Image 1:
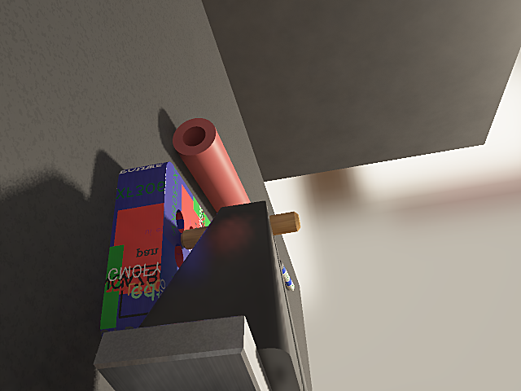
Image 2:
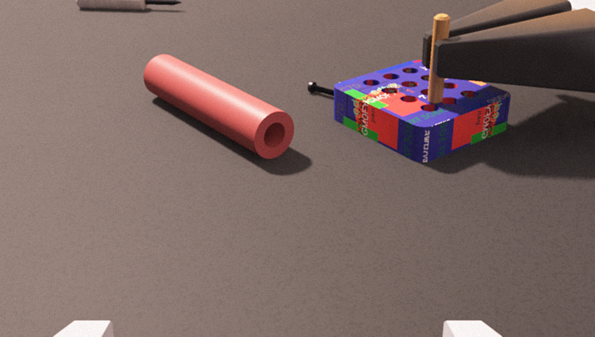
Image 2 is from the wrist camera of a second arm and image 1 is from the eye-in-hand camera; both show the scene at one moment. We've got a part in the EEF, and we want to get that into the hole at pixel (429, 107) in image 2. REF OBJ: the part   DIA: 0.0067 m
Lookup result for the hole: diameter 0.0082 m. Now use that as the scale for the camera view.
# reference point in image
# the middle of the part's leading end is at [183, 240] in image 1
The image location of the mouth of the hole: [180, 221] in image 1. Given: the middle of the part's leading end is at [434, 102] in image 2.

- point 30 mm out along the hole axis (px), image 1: [266, 207]
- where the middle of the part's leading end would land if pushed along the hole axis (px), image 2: [434, 102]
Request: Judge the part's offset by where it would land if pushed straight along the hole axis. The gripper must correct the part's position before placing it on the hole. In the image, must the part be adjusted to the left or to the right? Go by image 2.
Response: To the left
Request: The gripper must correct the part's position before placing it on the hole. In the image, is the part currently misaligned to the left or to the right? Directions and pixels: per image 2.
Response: To the right
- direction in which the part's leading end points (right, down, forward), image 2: [0.01, 0.87, 0.49]
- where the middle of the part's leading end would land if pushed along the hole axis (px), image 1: [182, 240]
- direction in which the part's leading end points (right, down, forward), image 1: [-0.97, 0.17, 0.14]
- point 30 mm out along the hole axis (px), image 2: [434, 42]
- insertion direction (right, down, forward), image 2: [0.02, 0.88, 0.47]
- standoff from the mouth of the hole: 0.2 mm
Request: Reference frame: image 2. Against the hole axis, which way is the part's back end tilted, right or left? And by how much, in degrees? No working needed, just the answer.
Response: 0.4° right
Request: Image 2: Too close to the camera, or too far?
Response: Too far.
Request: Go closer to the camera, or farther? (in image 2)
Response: Closer.
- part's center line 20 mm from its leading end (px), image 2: [438, 59]
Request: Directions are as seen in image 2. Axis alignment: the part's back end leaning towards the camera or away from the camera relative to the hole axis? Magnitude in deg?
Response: 0.8° towards
